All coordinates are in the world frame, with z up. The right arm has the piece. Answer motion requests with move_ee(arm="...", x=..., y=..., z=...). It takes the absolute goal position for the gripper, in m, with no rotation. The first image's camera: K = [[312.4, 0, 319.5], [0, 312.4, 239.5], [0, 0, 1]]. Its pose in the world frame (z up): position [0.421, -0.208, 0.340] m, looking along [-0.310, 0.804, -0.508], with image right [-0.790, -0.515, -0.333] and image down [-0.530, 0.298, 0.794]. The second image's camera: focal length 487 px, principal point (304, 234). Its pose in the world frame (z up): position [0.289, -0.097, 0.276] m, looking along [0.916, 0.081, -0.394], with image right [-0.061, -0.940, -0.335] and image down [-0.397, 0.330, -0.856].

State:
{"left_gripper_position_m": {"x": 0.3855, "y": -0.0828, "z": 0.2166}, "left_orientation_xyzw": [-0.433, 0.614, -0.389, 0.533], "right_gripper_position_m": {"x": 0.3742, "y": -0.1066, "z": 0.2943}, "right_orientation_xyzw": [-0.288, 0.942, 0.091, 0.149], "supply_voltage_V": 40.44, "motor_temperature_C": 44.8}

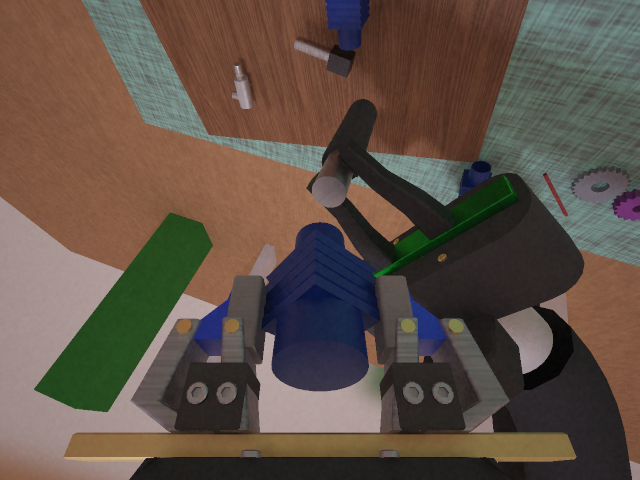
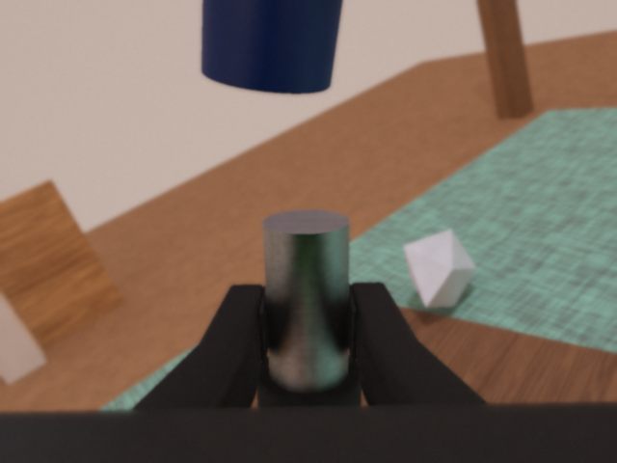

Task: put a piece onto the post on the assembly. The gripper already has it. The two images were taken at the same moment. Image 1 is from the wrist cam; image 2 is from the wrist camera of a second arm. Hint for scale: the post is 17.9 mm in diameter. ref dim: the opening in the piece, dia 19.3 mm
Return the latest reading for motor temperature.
44.8 C

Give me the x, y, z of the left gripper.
{"x": 0.3855, "y": -0.0828, "z": 0.2166}

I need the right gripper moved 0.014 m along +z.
move_ee(arm="right", x=0.3742, y=-0.1066, z=0.3083)
